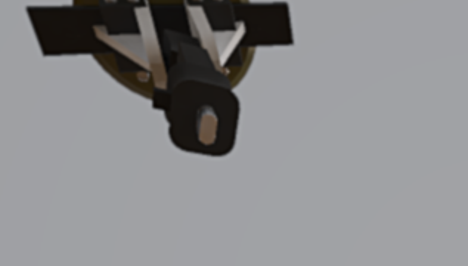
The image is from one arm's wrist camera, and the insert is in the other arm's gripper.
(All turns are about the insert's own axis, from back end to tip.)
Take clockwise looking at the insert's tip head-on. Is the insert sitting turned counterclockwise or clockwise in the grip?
clockwise
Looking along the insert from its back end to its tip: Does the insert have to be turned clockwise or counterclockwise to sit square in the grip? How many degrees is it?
18 deg clockwise
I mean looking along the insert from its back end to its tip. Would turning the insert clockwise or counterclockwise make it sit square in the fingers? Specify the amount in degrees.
18 deg clockwise
